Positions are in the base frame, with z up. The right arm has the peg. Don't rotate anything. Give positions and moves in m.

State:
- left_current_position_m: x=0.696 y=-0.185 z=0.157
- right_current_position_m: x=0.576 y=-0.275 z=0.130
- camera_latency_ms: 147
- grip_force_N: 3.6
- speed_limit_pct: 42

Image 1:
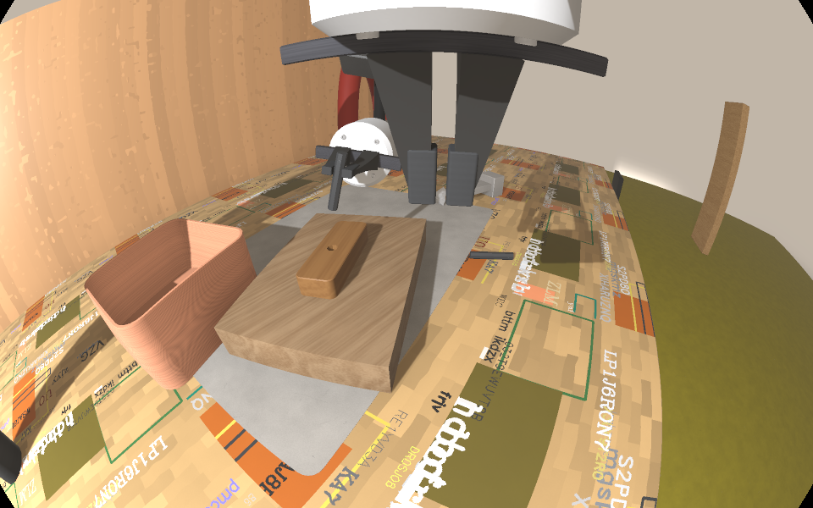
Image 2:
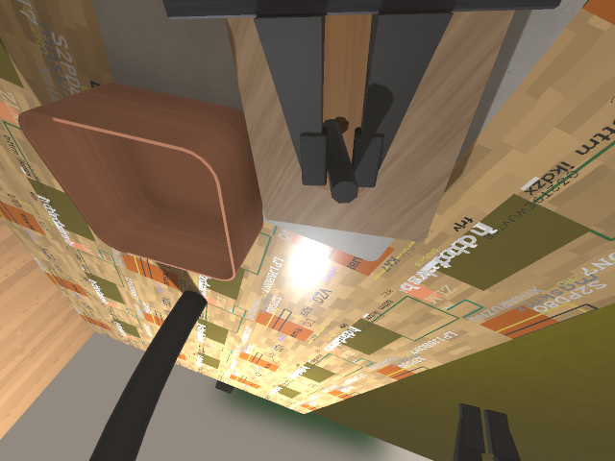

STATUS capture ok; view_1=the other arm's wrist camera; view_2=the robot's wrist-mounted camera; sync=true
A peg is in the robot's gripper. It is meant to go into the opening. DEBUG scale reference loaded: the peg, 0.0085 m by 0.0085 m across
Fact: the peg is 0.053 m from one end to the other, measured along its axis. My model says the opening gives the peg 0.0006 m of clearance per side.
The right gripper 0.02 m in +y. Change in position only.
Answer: x=0.000 y=0.020 z=0.000
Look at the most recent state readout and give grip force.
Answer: 3.6 N
